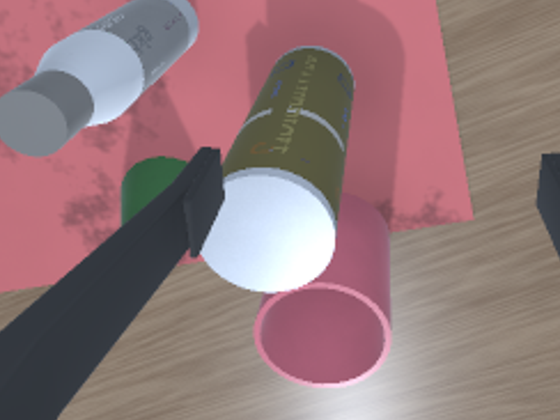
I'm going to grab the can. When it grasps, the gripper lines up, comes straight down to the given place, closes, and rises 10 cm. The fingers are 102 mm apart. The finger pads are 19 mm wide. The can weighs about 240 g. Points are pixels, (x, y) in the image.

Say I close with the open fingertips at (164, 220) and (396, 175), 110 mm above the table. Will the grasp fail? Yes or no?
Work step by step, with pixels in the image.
Way in: clear.
The fingers overlap it by 24 mm from their tips.
Width at the pads: 52 mm
Once gripped, the pads press on it head-on.
Weight: about 240 g
Center of mass: (294, 141), 1 mm horizontally from the middle of where it's gripped
The pads can hold that.
Answer: No
